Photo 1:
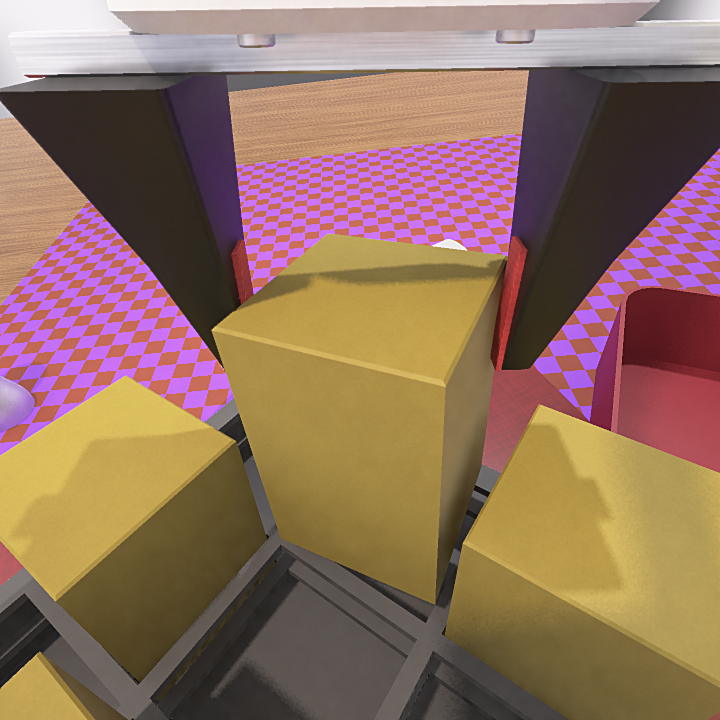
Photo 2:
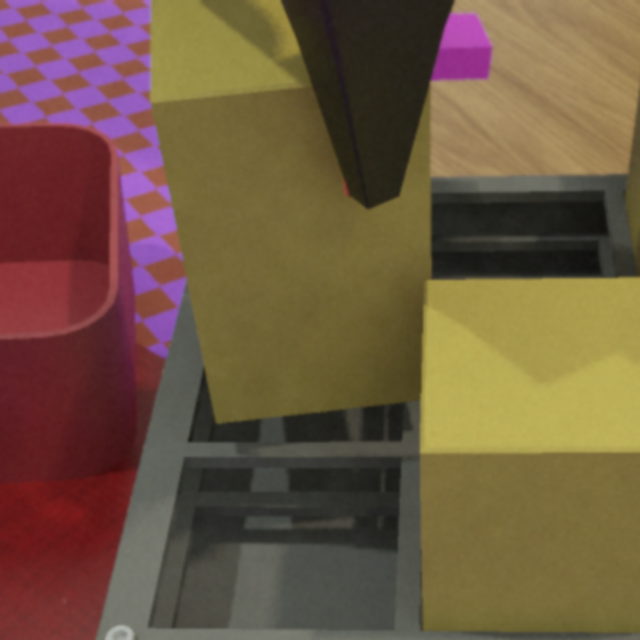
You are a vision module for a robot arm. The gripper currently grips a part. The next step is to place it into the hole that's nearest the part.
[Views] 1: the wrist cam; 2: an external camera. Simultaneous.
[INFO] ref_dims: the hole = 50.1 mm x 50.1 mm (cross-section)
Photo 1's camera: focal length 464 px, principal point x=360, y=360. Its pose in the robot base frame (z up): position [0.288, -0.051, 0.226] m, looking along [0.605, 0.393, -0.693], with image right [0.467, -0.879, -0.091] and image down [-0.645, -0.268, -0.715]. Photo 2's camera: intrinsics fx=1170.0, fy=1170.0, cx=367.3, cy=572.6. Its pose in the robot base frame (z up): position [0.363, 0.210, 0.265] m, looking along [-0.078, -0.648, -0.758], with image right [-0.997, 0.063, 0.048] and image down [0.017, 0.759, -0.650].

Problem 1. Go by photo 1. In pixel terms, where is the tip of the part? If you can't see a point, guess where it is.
x=386, y=502

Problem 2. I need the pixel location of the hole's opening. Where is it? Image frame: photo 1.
x=395, y=513

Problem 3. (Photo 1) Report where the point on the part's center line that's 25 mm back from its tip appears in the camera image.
x=382, y=450

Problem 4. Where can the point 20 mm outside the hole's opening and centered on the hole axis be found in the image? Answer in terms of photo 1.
x=396, y=477

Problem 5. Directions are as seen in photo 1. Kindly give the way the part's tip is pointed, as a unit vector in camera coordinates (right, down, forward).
[0.08, 0.78, 0.62]

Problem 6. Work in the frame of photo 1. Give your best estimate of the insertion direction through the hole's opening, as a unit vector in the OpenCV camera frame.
[0.04, 0.77, 0.64]

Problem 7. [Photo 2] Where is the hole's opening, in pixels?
x=303, y=372

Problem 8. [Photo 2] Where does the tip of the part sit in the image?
x=315, y=342

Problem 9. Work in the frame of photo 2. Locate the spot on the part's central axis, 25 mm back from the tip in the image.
x=306, y=255

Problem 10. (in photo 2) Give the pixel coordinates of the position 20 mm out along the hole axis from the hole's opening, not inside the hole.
x=295, y=305

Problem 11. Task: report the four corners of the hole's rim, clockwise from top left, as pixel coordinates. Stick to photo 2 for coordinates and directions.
x=215, y=311, x=407, y=309, x=402, y=442, x=187, y=442

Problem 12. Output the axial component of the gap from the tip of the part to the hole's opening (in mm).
10

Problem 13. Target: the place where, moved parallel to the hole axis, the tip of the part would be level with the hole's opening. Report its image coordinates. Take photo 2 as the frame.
x=318, y=375

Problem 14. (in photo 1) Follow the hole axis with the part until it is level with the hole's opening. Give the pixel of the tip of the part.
x=386, y=519

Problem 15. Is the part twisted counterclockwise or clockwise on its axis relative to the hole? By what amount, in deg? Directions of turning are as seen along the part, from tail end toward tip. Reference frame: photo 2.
9 degrees counterclockwise

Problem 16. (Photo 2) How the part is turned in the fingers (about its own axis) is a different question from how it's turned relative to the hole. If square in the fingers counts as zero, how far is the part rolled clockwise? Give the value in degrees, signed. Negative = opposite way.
26

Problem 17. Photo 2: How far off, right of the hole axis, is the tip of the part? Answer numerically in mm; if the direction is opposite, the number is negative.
4

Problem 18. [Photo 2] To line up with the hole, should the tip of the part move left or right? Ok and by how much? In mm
4 mm left

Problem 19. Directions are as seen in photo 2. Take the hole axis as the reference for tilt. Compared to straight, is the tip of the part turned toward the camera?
No

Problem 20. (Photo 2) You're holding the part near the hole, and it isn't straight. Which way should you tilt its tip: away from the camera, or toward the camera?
toward

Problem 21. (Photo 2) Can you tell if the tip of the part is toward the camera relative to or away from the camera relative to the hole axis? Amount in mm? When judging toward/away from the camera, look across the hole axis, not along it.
2 mm toward

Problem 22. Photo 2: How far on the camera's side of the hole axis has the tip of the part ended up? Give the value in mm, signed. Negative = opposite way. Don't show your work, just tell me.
2

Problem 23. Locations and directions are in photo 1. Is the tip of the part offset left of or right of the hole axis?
left

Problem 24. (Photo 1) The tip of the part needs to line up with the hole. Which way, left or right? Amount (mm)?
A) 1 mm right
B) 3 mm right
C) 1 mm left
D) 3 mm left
B

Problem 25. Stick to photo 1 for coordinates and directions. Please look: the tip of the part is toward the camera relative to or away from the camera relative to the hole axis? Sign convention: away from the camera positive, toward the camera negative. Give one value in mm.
-3

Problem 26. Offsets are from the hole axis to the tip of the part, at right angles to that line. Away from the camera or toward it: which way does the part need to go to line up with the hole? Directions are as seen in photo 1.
away
